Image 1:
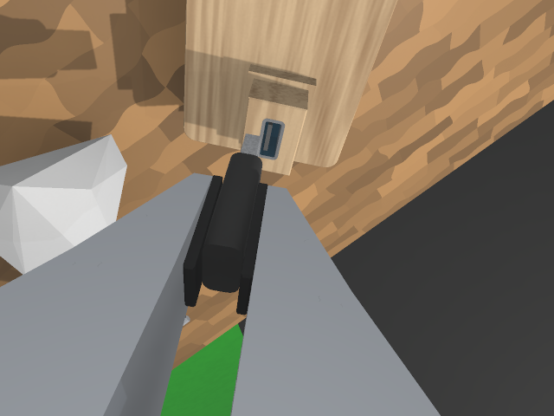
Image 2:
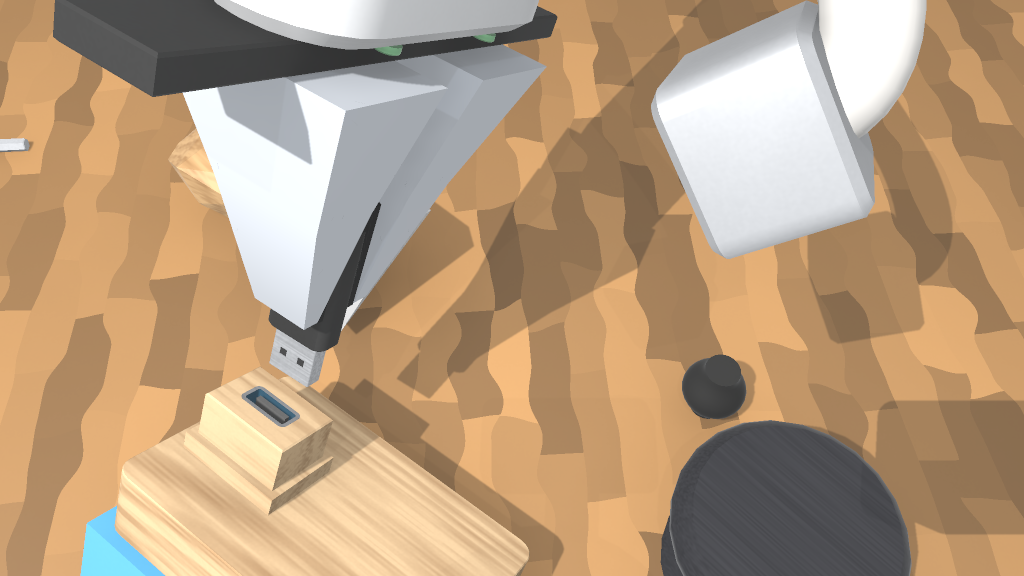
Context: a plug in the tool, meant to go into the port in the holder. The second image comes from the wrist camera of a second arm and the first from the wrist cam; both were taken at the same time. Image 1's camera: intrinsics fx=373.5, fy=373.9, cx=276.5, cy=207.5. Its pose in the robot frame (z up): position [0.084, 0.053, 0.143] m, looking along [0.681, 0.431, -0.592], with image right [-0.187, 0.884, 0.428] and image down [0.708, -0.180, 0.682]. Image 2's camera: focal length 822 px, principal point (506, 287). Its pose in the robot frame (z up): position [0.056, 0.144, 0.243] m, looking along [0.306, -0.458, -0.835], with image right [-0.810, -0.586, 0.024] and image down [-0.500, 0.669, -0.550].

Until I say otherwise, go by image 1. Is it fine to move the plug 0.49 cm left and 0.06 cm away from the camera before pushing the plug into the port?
No. That move goes the wrong way. Roll the plug 3° clockwise, as seen from its tail end. Shift the plug 0.49 cm right and 0.06 cm away from the camera. Then slide it straight in.
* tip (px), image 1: (251, 151)
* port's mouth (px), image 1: (270, 140)
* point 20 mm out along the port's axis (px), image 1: (263, 179)
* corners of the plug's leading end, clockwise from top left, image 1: (245, 132), (261, 135), (257, 168), (242, 165)
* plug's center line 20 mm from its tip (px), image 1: (239, 197)
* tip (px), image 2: (293, 372)
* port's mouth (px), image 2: (270, 406)
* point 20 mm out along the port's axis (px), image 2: (286, 341)
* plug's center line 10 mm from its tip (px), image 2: (301, 338)
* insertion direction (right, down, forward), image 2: [-0.32, 0.81, 0.48]
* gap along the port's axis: 0.89 cm
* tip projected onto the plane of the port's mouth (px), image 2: (286, 399)
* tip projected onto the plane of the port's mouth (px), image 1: (255, 135)
